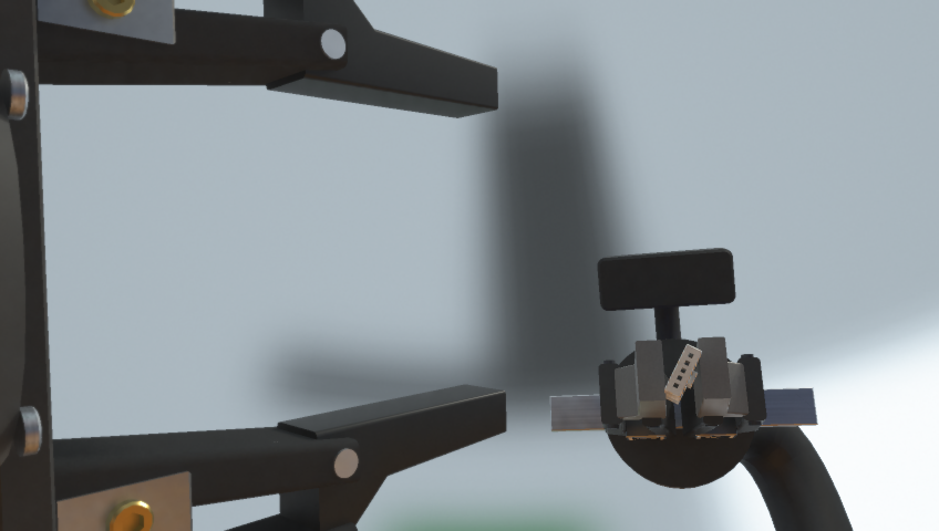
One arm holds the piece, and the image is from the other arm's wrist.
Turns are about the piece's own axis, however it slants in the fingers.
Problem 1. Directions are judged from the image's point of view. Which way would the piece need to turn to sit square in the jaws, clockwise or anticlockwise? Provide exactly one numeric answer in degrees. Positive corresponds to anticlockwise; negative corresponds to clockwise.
+30
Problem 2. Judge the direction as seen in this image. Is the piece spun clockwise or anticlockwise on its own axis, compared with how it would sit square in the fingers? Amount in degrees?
30 deg clockwise
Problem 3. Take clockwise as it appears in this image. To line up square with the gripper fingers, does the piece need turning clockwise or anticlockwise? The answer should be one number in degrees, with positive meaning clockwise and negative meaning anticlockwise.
-30
